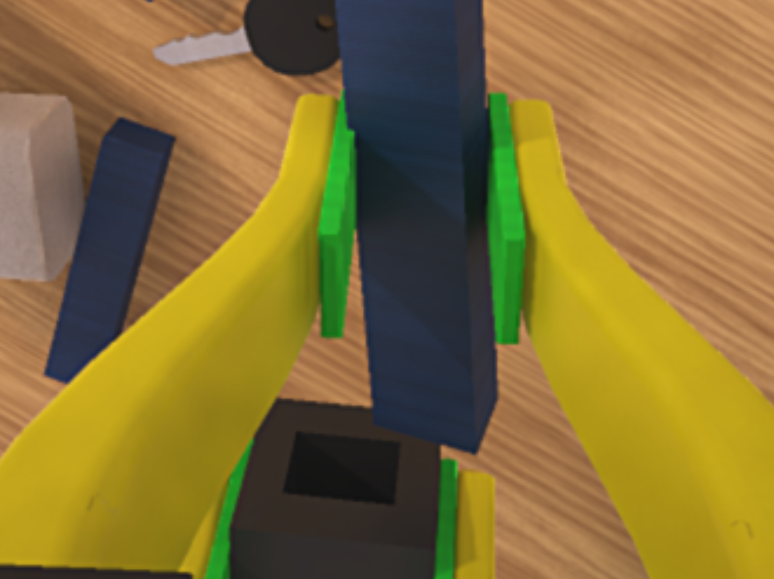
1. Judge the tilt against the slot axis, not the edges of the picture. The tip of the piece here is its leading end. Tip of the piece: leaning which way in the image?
Right
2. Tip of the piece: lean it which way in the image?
Left
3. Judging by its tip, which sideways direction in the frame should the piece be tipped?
Left
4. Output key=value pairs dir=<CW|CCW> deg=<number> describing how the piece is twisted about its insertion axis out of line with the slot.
dir=CW deg=17
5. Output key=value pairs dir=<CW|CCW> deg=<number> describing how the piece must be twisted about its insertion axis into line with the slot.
dir=CCW deg=17
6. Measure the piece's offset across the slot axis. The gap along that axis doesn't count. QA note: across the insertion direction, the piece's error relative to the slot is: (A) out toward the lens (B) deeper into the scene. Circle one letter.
A
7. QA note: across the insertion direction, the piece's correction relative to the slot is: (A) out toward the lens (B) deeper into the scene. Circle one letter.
B
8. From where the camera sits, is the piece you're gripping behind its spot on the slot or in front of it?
In front
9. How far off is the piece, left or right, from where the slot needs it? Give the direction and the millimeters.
12.2 mm right
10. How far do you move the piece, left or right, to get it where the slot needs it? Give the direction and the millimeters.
12.2 mm left
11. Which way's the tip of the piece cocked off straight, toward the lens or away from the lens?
Away
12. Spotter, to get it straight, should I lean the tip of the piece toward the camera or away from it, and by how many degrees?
Toward the camera, 2°
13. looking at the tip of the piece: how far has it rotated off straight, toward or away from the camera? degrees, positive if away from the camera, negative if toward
+2°
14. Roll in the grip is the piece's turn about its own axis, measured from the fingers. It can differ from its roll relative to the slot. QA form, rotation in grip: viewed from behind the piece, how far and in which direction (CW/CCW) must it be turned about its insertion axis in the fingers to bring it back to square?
20° CCW
